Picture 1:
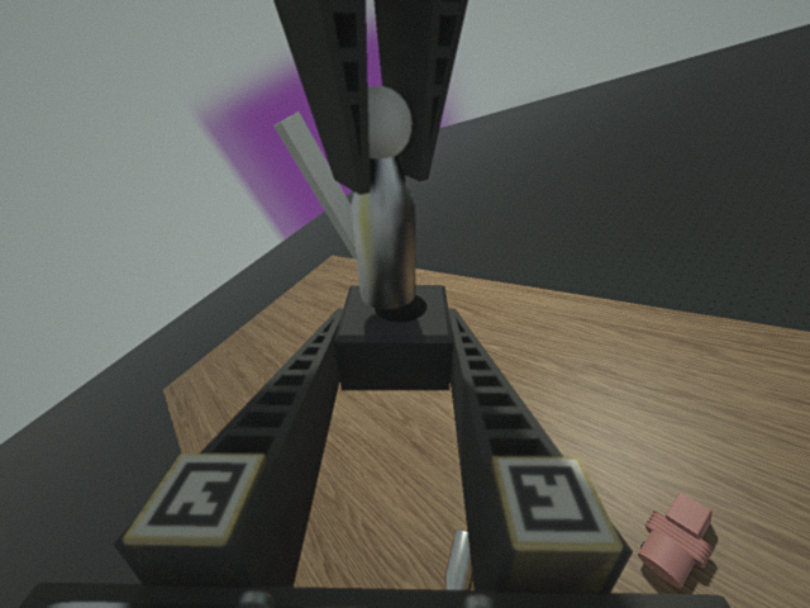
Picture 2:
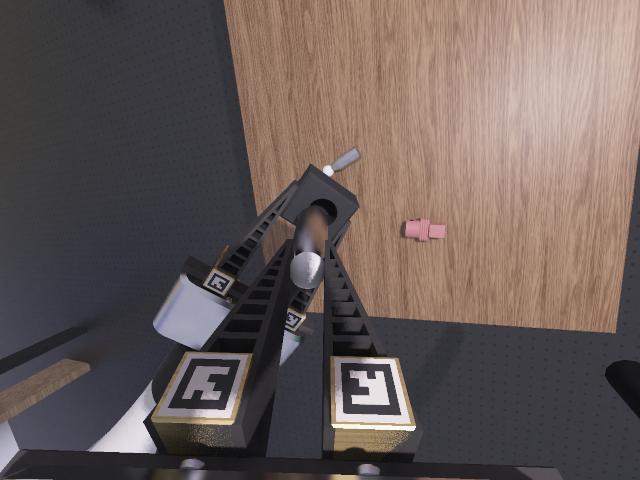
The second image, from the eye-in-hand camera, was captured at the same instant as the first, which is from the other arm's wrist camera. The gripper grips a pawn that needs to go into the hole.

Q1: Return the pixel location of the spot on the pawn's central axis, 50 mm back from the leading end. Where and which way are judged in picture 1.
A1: (380, 149)
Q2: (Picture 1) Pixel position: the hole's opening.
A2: (400, 306)
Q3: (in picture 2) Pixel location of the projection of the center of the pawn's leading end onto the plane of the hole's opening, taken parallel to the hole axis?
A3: (312, 215)
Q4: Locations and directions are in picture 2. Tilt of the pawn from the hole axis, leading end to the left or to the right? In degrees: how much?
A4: right, 1 degree
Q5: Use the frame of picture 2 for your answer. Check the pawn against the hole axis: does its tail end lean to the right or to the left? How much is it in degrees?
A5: left, 1 degree
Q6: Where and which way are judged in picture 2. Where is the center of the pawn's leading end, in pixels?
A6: (312, 220)
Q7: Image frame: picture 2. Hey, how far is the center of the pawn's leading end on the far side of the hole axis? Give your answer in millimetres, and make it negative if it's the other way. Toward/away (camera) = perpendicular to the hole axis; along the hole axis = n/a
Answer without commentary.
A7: +1.9
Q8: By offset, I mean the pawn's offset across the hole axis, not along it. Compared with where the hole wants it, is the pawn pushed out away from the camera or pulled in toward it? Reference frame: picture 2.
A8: Pushed out
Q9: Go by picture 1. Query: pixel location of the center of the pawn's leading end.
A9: (388, 294)
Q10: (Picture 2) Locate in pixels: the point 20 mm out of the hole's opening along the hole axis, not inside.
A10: (322, 225)
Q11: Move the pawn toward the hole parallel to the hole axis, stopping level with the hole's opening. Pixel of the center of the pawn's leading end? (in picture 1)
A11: (389, 314)
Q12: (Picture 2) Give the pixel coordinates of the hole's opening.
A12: (322, 213)
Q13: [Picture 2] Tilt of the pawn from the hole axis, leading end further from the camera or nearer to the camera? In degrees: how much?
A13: nearer, 2 degrees
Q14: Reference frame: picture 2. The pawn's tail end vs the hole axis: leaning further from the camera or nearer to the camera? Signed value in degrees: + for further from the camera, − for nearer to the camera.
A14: +2
